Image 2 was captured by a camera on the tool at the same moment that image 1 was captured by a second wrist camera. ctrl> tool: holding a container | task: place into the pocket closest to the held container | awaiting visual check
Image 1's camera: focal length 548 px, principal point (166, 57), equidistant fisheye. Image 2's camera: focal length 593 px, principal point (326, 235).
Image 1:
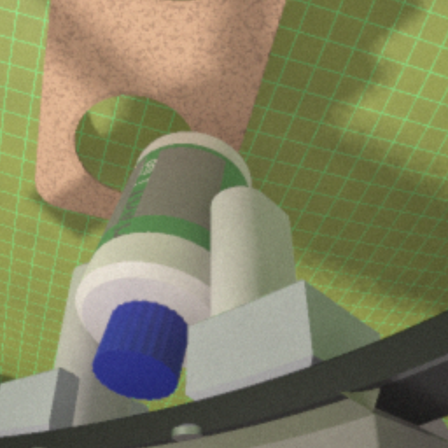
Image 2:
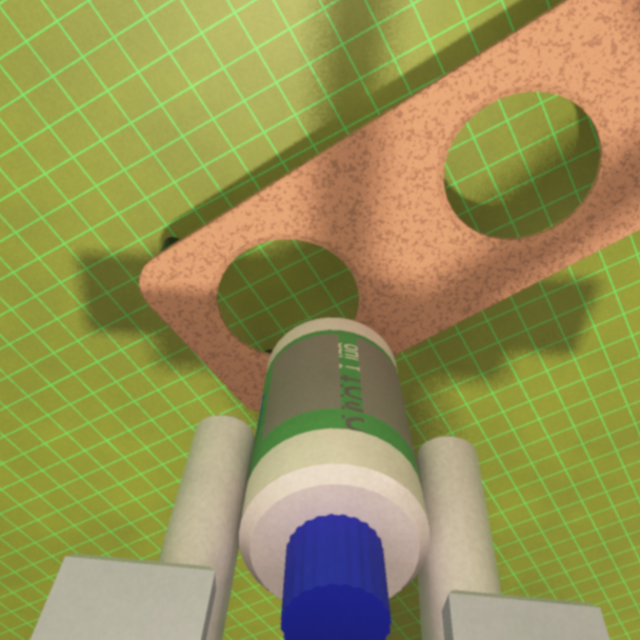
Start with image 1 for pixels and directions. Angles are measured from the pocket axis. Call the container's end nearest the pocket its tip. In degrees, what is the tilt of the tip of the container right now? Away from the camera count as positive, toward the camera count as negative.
+4°
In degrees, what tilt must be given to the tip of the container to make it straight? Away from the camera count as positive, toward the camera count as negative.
-4°
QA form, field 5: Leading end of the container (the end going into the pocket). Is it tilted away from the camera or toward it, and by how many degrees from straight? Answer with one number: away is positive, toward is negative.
4°
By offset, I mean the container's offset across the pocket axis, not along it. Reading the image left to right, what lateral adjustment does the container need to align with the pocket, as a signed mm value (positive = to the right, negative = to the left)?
-16.9 mm
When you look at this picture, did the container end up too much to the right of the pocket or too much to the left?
right
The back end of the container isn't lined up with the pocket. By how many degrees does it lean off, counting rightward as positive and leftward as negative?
-7°
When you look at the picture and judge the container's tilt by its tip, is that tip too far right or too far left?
The tip is too far right.
